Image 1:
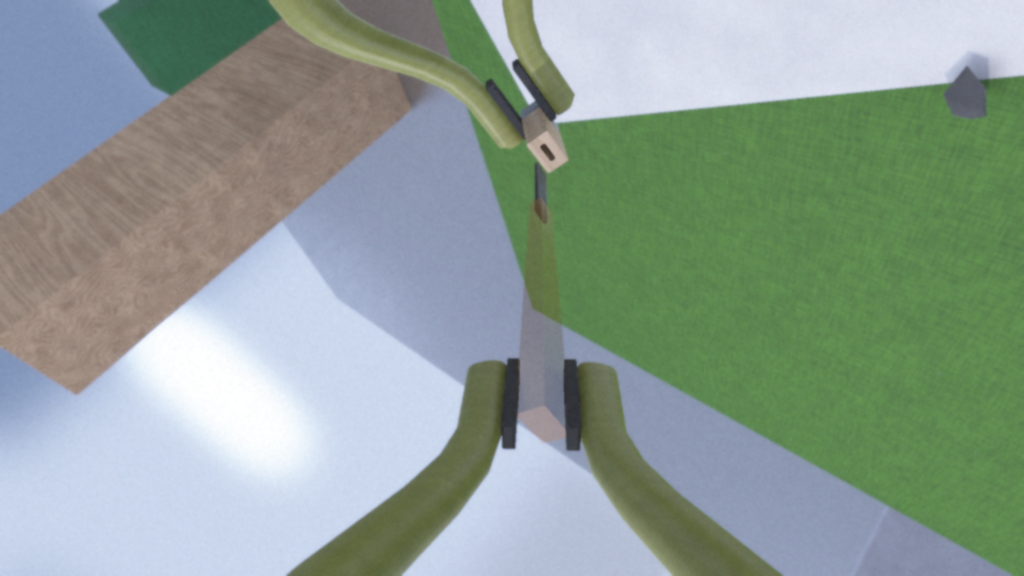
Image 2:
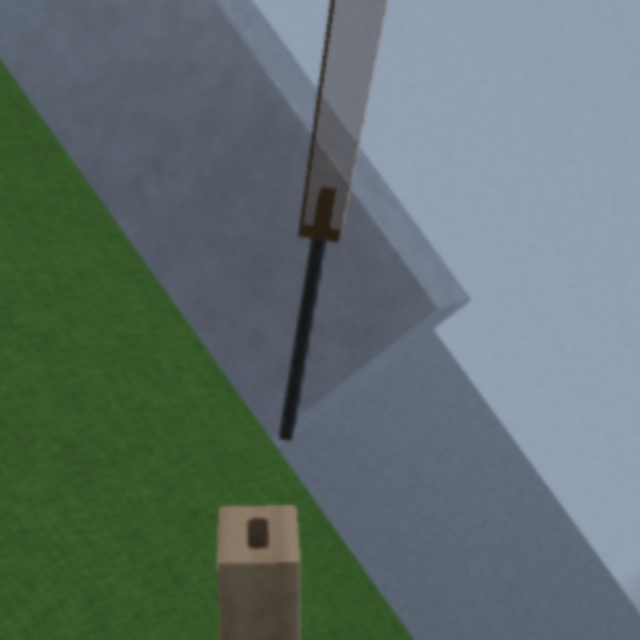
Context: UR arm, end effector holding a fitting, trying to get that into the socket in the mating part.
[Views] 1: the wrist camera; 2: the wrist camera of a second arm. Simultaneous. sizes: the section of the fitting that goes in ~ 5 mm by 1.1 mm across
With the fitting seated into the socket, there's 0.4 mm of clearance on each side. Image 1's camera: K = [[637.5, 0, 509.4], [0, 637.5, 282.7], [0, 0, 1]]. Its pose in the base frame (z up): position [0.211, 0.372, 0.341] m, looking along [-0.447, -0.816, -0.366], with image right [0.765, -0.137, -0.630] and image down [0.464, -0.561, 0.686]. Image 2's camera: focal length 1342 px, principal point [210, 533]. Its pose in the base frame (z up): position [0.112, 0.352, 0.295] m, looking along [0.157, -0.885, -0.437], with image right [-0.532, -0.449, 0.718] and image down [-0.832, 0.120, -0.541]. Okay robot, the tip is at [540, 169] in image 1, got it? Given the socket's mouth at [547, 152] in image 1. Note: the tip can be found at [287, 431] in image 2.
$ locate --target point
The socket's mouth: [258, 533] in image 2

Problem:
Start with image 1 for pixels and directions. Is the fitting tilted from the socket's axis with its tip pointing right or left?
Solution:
Right
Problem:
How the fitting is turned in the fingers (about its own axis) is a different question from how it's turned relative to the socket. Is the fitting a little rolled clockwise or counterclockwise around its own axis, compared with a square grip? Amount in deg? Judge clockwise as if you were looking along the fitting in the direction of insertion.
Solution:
Counterclockwise, 27°
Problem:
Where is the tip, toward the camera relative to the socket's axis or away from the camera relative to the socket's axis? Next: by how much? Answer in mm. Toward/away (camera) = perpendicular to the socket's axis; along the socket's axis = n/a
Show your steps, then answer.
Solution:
Image 1: tip at [540, 169], socket at [547, 152]
Image 2: tip at [287, 431], socket at [258, 533]
Let g be the gap along the axis, d the offset away from image 1's camera, and s the offset to the right in image 1
s ≈ -2.9 mm
In image 1 it looks 3.6 mm out along the axis: 0.45 g + 0.89 d + 0.02 s = 3.6
In image 2 it looks 8.0 mm out along the axis: 0.89 g + 0.42 d + 0.16 s = 8.0
Solving: g = 9.9 mm, d = -0.9 mm
Answer: Toward, 0.9 mm
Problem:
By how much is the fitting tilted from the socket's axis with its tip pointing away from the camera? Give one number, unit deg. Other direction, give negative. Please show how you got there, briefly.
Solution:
If it were straight, the fitting would be seen about 28° from end-on
It's seen about 35° from end-on
Its rear end leans 35 - 28 = 7° away from the camera, so its tip points toward the camera
Answer: -7
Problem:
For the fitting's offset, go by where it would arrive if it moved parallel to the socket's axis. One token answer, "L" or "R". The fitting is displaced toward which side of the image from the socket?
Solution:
L
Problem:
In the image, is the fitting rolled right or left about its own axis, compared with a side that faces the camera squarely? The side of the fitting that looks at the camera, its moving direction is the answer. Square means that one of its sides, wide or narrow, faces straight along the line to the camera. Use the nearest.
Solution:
Left
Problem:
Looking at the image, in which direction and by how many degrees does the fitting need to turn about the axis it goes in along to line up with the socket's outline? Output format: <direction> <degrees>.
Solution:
counterclockwise 7
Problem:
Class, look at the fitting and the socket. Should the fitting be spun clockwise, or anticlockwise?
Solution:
anticlockwise
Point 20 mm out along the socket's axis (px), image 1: [557, 188]
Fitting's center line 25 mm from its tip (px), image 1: [541, 234]
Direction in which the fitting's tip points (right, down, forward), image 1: [0.03, -0.71, 0.70]
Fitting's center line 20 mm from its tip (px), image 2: [330, 172]
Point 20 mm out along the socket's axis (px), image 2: [255, 299]
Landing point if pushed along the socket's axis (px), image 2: [287, 543]
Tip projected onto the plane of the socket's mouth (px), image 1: [536, 152]
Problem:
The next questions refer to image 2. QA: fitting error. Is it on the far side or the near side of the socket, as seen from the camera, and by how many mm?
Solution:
Near side, 1.8 mm
